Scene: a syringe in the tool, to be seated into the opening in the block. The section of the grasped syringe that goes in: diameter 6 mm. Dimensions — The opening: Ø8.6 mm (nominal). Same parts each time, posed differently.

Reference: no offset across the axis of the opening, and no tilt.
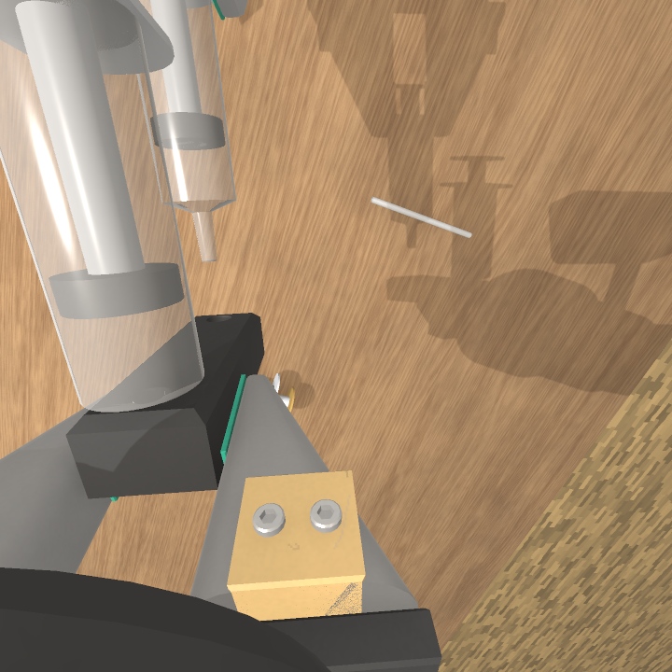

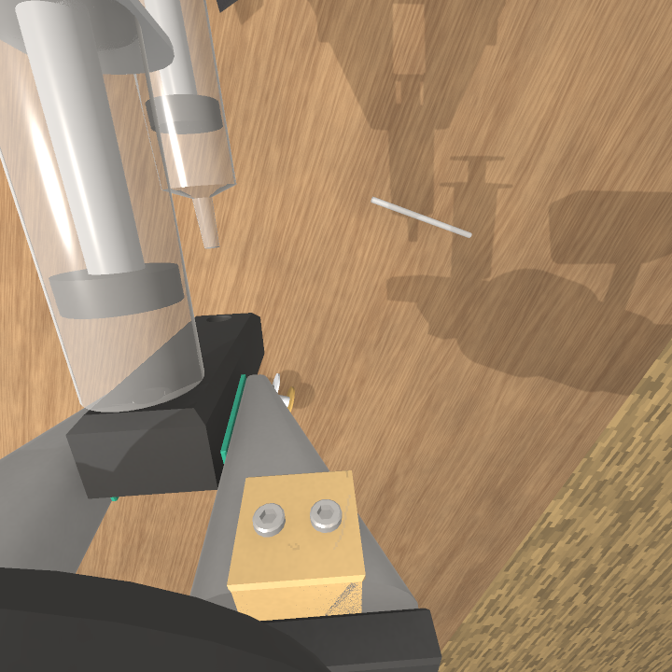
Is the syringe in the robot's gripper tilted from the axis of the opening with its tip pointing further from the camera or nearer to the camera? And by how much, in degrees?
1.8° further

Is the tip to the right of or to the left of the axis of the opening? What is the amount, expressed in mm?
1.4 mm right

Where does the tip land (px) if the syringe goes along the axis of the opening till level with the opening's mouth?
(223, 317)

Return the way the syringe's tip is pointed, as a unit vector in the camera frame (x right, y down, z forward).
[0.08, 0.92, 0.38]

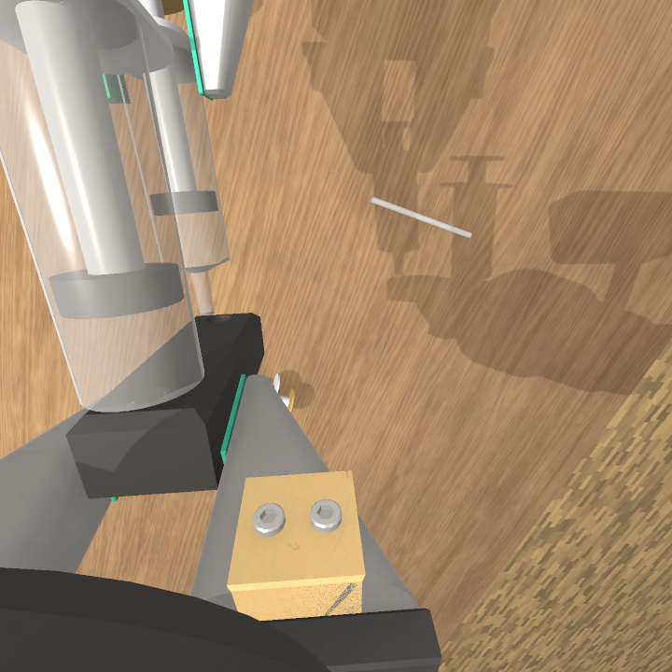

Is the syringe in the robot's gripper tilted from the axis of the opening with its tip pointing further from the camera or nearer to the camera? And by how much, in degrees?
0.5° further

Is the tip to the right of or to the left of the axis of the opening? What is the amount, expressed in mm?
3.5 mm left

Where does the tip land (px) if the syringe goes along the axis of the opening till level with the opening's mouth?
(207, 315)

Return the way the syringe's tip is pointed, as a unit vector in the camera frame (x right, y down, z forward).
[0.07, 0.93, 0.36]

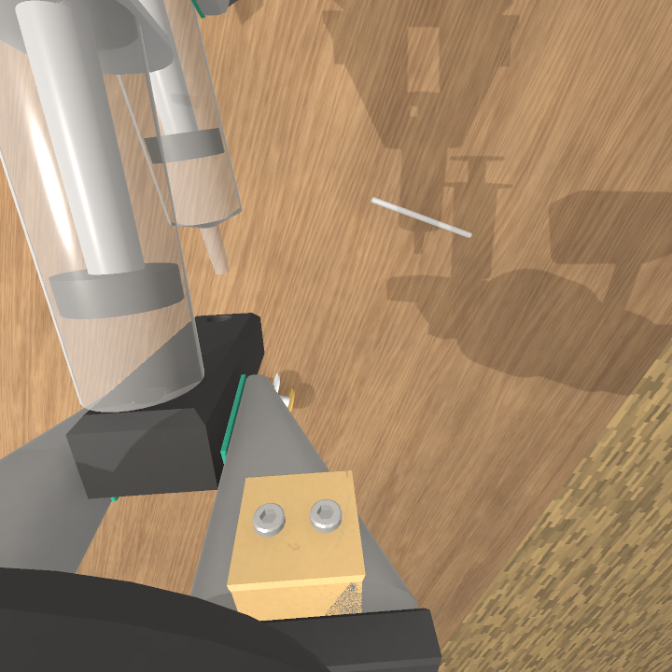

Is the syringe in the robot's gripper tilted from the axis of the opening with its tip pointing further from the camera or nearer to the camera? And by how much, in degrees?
10.7° further

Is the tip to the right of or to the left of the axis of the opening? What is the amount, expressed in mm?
3.5 mm right

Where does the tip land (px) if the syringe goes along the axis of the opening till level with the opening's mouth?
(229, 318)

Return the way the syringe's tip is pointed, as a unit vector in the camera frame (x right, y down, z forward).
[0.12, 0.84, 0.54]

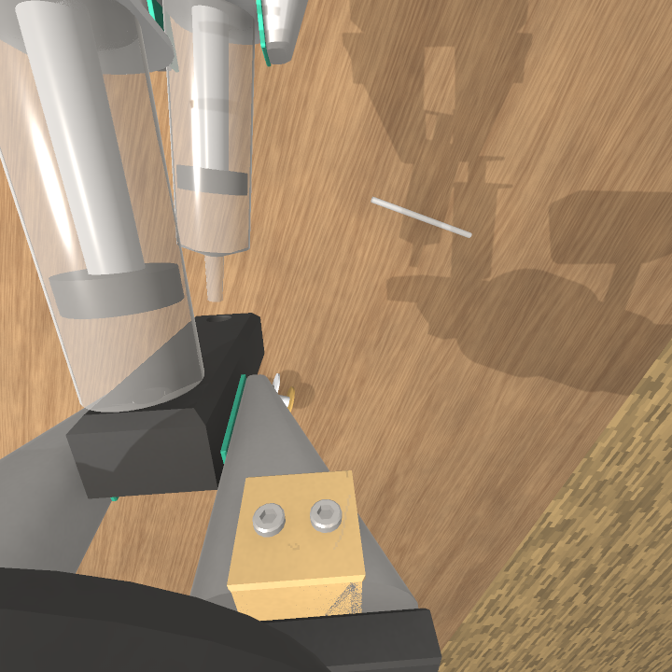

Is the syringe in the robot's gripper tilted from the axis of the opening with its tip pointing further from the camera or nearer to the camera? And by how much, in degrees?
7.3° further

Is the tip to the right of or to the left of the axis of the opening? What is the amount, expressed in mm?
0.3 mm left

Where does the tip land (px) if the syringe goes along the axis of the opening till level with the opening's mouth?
(218, 319)

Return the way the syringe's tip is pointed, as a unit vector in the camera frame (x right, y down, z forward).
[-0.11, 0.90, 0.41]

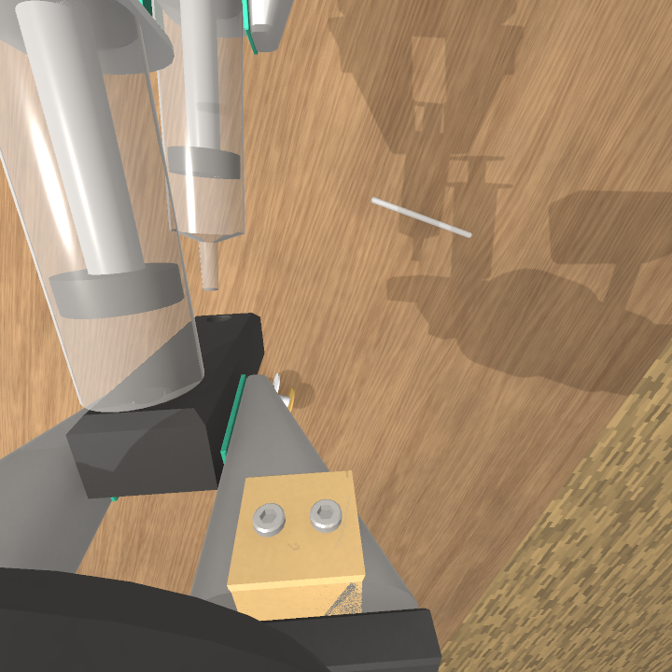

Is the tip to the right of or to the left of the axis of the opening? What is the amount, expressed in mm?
1.1 mm left

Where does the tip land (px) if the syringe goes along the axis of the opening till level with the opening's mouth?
(215, 321)

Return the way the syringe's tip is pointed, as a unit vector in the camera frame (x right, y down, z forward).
[-0.07, 0.94, 0.34]

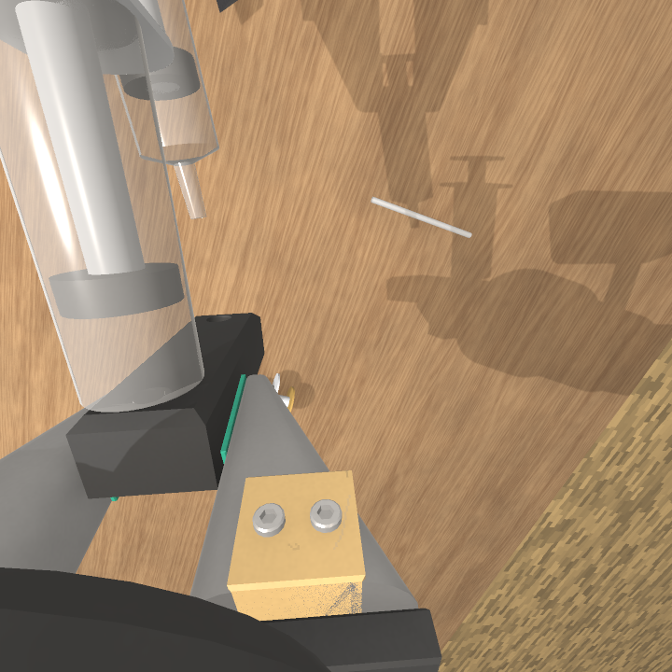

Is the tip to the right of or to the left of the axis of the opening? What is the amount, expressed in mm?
1.2 mm left

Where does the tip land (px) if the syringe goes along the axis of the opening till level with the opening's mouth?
(215, 321)

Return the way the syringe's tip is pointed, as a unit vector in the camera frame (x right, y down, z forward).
[0.16, 0.92, 0.35]

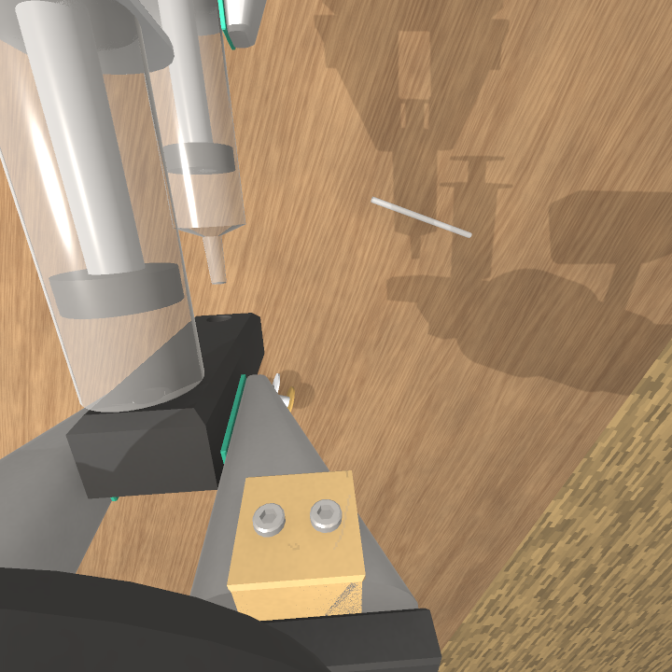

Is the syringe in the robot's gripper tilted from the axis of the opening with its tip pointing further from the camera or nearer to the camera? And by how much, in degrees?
0.0°

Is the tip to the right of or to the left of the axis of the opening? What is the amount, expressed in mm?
1.9 mm right

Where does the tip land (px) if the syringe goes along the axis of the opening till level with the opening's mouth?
(224, 318)

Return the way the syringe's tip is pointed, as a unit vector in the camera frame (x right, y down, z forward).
[0.05, 0.94, 0.34]
